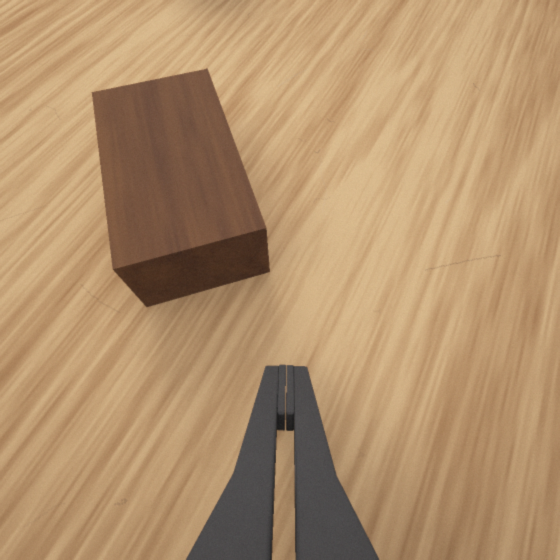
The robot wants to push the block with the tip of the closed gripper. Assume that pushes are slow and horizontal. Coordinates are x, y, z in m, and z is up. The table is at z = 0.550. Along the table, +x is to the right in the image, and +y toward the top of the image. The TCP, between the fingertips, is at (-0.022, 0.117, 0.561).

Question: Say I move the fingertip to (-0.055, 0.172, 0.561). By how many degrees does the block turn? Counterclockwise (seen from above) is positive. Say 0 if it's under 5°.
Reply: 0

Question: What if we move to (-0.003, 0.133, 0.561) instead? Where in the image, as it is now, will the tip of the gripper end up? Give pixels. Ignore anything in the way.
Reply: (337, 330)

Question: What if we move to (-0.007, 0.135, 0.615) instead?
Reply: (346, 247)

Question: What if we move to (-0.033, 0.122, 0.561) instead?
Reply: (254, 360)

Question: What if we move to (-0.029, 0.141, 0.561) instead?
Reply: (267, 309)

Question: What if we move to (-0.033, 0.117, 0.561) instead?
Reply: (254, 372)
